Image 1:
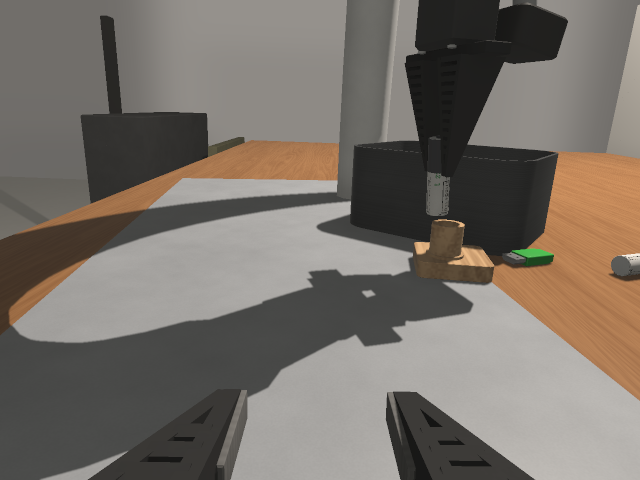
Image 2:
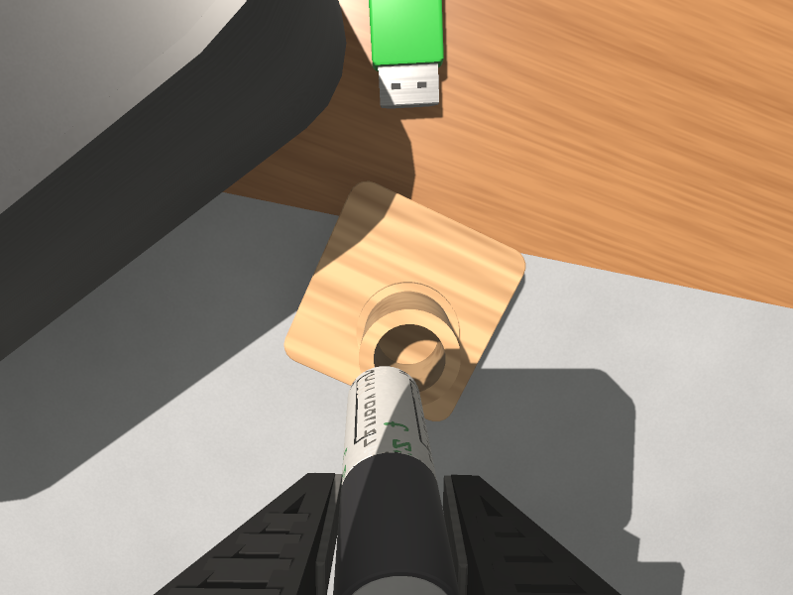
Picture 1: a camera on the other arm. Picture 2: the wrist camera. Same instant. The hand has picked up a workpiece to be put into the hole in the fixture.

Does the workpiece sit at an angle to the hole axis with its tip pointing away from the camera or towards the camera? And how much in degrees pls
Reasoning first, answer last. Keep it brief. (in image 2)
Tip at [383, 398]
30 mm back along its center line: [390, 500]
If it were straight, that would be at [378, 479]
The difference has a component of 21.5 px away from the camera
At about 6.39 px/mm, that's 21.5 / 6.39 = 3.4 mm
Its rear end leans asin(3.4 / 30) = 7° that way, so its tip points towards the camera
So: 7° towards
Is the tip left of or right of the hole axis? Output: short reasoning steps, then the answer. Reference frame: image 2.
Tip at [383, 398], hole at [409, 359]
Gap along the axis ≈ 6.1 mm
Pushed straight in, it lands at [384, 387]
Its miss has a component of 24.9 px left
Scale that way ≈ 4.81 px/mm
Offset = 24.9 / 4.81 = 5.2 mm
So: Left
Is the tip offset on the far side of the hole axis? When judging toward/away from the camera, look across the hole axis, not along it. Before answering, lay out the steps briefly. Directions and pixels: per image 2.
Image 2: tip at [383, 398], hole at [409, 359]
Image 1: tip at [437, 213], hole at [448, 223]
Let g be the gap along the axis, d the offset away from image 2's camera, and s the offset to the right in image 2
s ≈ -5.2 mm
In image 2 it looks 7.3 mm out along the axis: 0.31 g + 0.95 d + 0.07 s = 7.3
In image 1 it looks 6.1 mm out along the axis: 0.97 g - 0.13 d - 0.19 s = 6.1
Solving: g = 6.1 mm, d = 6.1 mm
So: Yes
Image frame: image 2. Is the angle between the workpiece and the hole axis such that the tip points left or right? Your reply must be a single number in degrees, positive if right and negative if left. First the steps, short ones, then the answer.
Tip at [383, 398]
30 mm back along its center line: [390, 500]
If it were straight, that would be at [378, 479]
The difference has a component of 11.3 px right
At about 7.02 px/mm, that's 11.3 / 7.02 = 1.6 mm
Its rear end leans asin(1.6 / 30) = 3° that way, so its tip points left
So: -3
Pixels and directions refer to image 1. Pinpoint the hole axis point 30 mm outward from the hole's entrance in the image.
[453, 178]
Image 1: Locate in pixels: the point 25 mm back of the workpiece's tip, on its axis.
[438, 176]
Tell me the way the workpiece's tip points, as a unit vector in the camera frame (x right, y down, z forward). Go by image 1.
[0.06, 0.93, 0.37]
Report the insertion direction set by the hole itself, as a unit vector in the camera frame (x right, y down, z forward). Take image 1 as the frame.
[-0.03, 0.96, 0.29]
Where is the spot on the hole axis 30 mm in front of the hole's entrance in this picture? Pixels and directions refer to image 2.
[414, 420]
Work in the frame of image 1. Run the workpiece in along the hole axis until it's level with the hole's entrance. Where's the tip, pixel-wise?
[436, 221]
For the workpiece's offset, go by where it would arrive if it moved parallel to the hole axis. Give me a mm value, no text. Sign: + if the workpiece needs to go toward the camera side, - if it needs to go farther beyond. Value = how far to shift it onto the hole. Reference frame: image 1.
0.9
